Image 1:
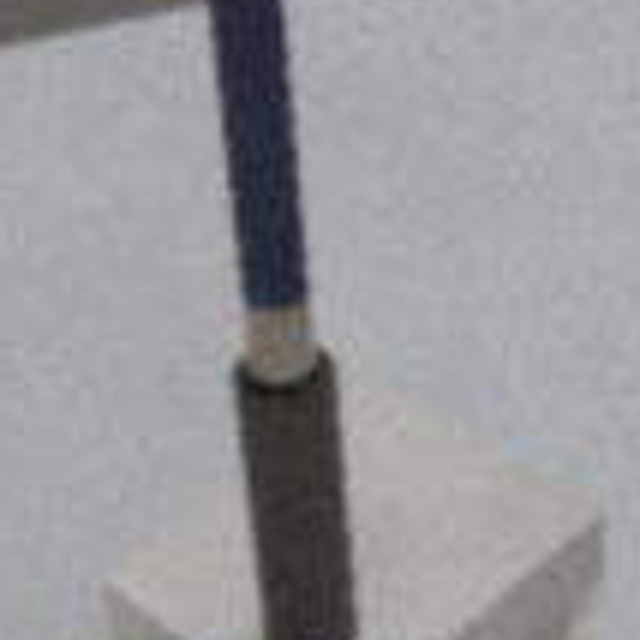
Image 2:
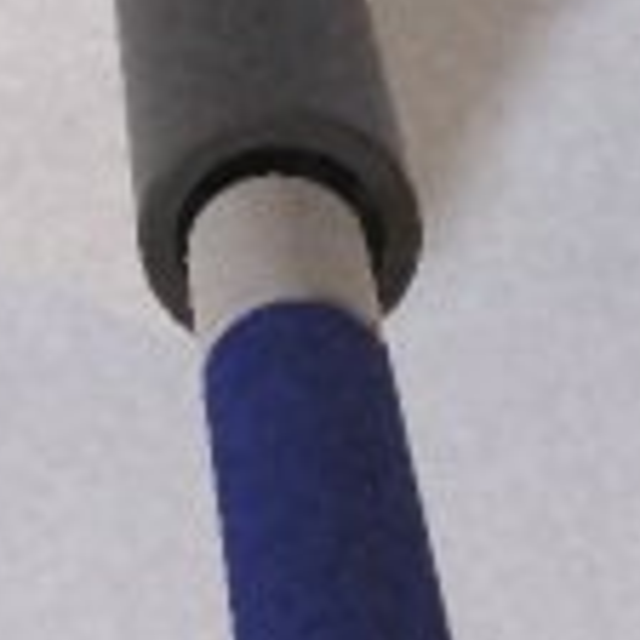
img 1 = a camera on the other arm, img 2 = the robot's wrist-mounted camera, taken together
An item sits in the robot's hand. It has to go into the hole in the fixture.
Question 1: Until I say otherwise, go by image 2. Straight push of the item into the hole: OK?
Yes. It's lined up and straight, so push it straight in.
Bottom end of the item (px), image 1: (283, 367)
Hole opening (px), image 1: (284, 370)
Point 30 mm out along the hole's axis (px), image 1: (262, 156)
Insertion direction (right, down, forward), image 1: [0.07, 0.74, 0.66]
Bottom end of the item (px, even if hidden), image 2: (274, 245)
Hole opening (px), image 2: (280, 240)
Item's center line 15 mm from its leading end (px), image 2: (305, 428)
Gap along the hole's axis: 0.2 mm
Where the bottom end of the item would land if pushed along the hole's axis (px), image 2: (274, 243)
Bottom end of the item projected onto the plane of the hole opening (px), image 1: (283, 368)
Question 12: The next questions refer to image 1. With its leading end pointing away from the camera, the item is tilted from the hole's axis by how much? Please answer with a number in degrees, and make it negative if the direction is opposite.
0
